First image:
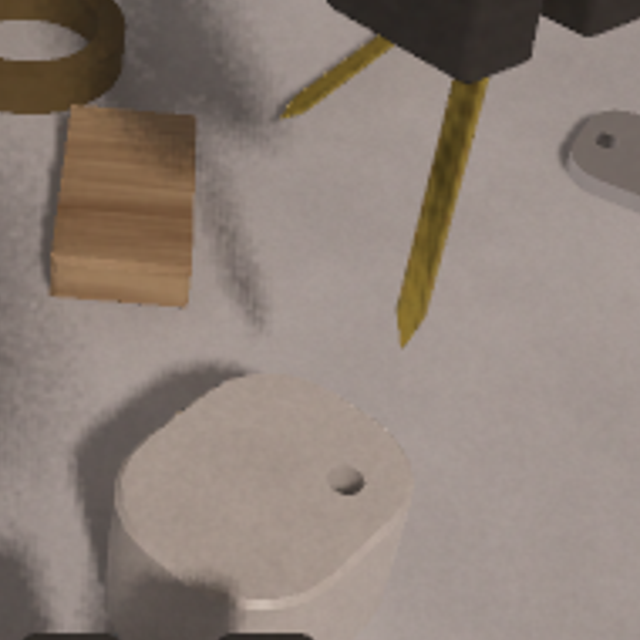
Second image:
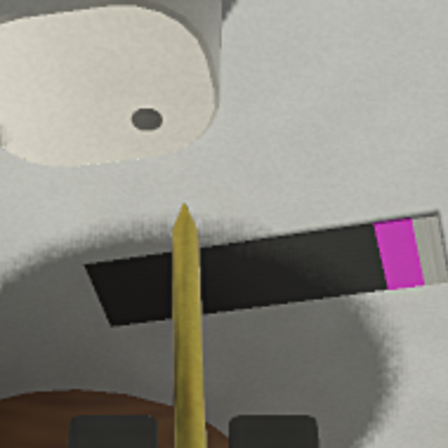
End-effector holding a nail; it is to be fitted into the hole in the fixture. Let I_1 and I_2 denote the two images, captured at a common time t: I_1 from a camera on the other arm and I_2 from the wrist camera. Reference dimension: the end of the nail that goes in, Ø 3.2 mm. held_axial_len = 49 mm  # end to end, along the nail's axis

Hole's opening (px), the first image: (345, 480)
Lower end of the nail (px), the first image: (402, 346)
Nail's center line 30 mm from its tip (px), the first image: (465, 99)
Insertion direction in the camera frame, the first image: [-0.08, 0.74, 0.67]
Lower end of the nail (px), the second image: (184, 204)
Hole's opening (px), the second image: (146, 119)
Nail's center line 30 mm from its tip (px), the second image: (189, 404)
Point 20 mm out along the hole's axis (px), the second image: (137, 232)
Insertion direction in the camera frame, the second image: [0.03, -0.65, 0.76]
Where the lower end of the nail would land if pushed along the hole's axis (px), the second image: (188, 113)
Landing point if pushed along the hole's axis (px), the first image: (374, 452)
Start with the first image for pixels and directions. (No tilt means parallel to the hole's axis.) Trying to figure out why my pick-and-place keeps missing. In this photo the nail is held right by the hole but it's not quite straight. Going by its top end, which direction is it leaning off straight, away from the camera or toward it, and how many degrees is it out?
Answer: Away from the camera, 4°
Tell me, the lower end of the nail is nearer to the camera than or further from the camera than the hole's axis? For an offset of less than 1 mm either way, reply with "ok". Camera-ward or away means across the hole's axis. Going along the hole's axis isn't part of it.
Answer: Further
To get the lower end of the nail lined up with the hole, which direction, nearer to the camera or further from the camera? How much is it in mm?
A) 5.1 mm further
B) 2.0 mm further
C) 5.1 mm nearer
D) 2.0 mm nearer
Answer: C
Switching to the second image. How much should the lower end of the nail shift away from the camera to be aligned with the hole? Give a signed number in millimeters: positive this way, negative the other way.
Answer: 1.6
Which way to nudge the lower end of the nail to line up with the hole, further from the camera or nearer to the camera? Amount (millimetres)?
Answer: Further, 1.6 mm
